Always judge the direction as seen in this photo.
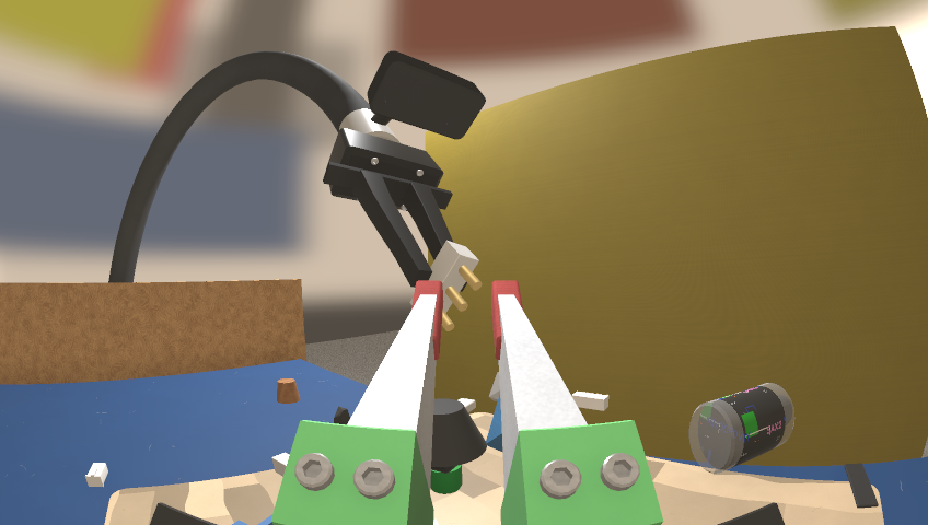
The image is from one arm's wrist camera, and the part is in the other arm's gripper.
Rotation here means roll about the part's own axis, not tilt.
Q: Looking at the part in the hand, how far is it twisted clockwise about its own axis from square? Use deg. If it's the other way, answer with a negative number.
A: 9

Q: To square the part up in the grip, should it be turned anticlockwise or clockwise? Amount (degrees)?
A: 9° anticlockwise
